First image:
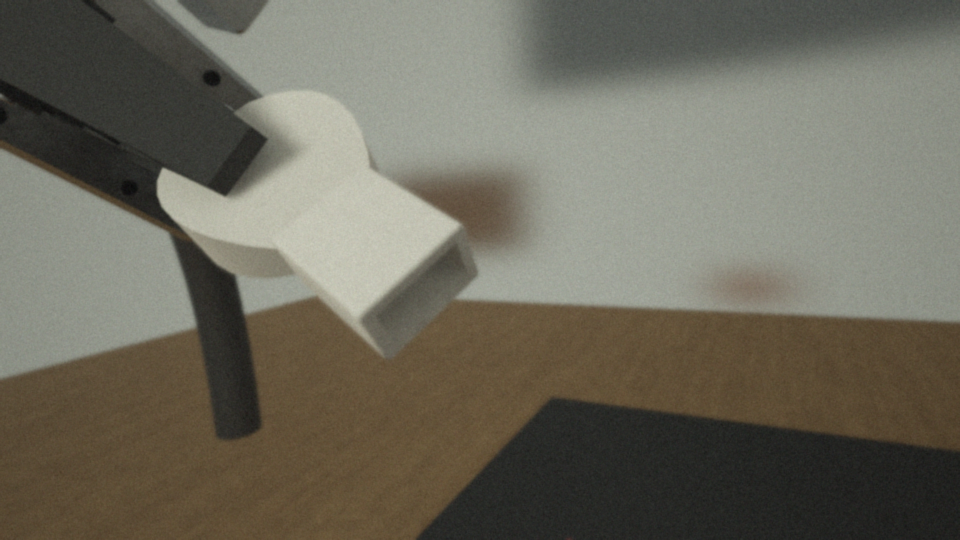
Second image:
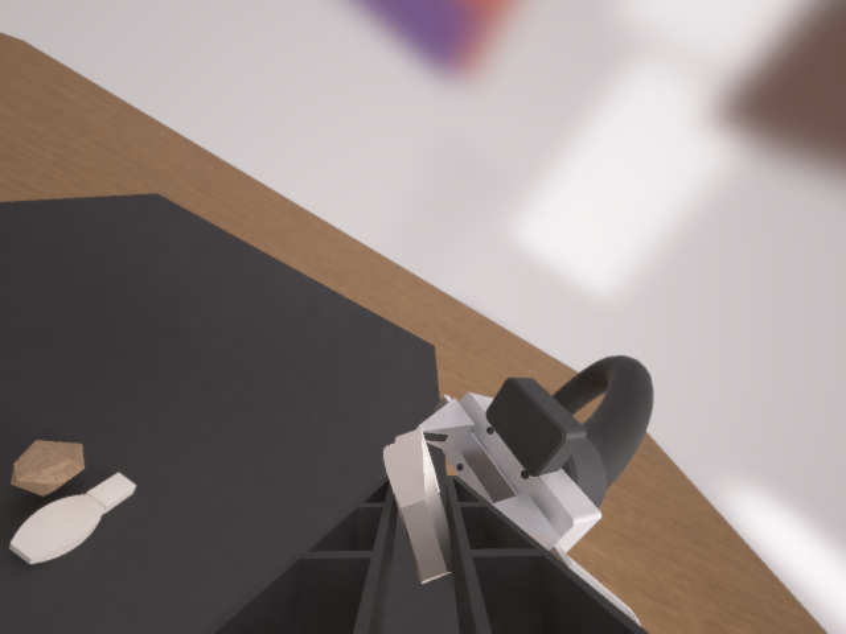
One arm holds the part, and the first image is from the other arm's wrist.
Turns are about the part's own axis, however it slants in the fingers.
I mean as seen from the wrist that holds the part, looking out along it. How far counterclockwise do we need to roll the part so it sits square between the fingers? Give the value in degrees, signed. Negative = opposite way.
-18

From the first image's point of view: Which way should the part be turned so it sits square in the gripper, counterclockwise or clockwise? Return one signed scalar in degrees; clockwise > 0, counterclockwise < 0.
-18

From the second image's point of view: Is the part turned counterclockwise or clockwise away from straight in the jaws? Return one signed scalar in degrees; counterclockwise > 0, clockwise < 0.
18
